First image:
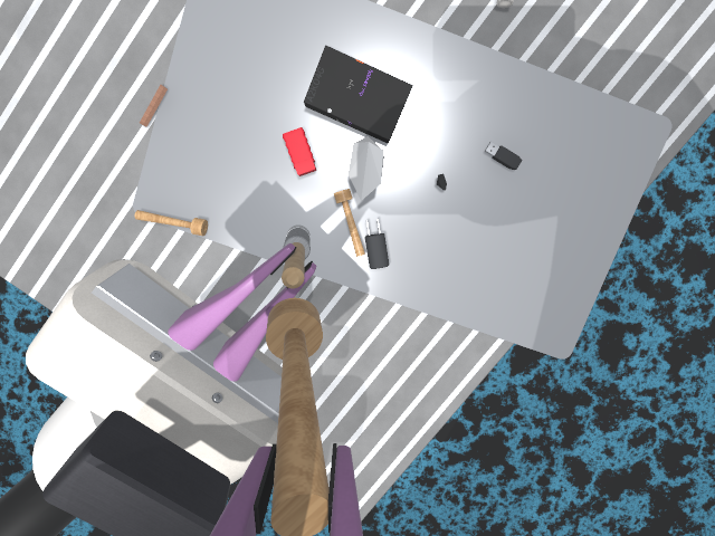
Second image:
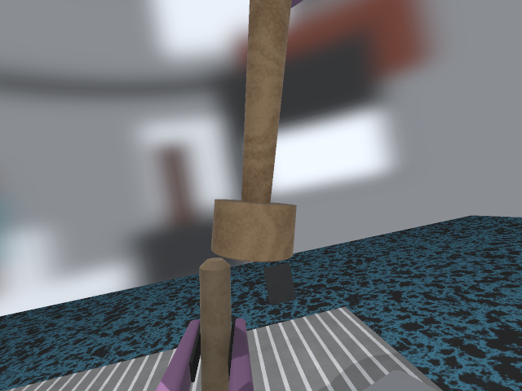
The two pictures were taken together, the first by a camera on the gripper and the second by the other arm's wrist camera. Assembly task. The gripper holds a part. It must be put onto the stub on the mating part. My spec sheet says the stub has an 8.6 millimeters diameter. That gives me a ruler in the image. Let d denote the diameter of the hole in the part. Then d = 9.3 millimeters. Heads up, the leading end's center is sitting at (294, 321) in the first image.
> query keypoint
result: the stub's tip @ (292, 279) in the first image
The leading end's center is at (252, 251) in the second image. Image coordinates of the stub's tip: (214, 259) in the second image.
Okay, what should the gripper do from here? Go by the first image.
Tilt the part's back end 3 deg left and 4 deg to the near side, pivoting on its leading end. Shift the part 2 mm left and 15 mm to the near side. Then push it straight on.
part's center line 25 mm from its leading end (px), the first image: (295, 357)
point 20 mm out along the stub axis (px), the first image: (290, 296)
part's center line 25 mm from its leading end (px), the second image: (259, 148)
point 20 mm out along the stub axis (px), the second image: (213, 188)
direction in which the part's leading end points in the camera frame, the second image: [-0.07, 1.00, 0.01]
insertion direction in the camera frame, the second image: [0.02, 1.00, -0.02]
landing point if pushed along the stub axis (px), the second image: (252, 268)
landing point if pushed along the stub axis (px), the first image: (294, 317)

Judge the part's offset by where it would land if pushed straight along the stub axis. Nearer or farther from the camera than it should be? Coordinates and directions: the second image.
nearer

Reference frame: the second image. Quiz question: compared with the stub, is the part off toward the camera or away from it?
Toward it
